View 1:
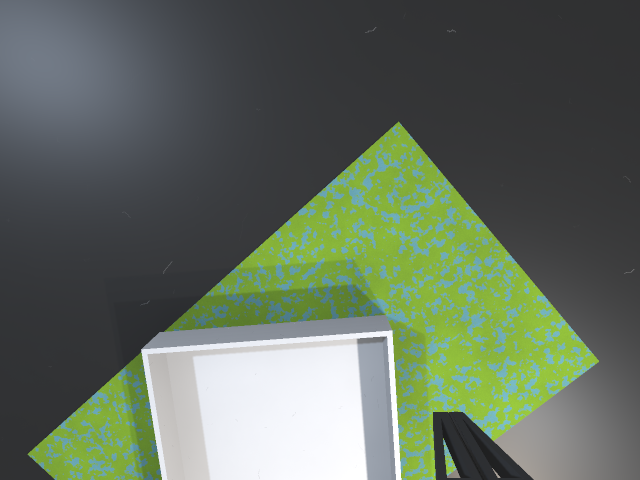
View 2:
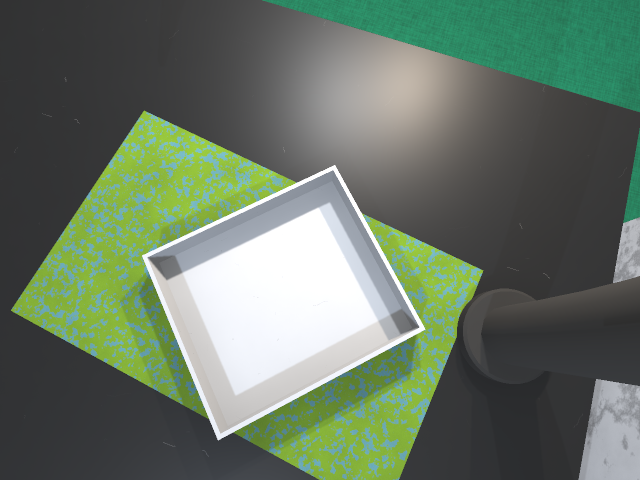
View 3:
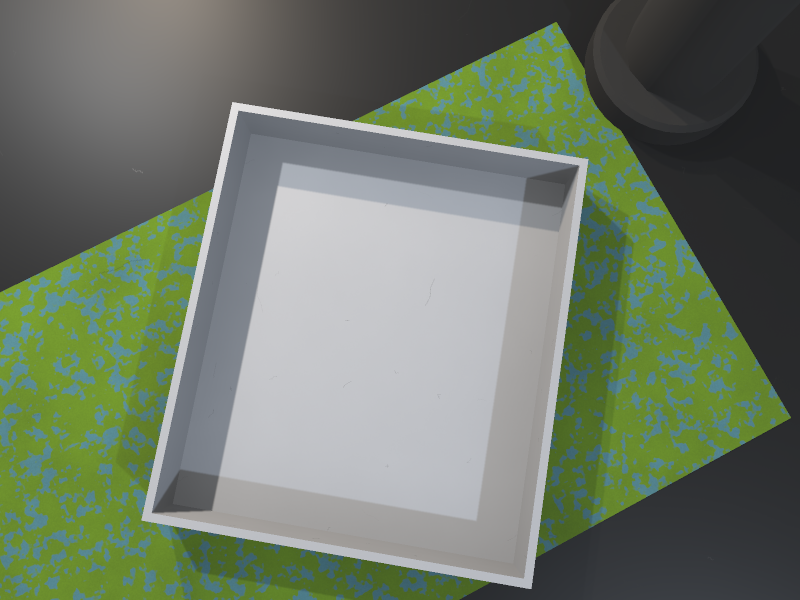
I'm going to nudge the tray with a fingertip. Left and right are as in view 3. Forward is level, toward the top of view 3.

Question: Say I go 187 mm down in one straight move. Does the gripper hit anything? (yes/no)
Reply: no
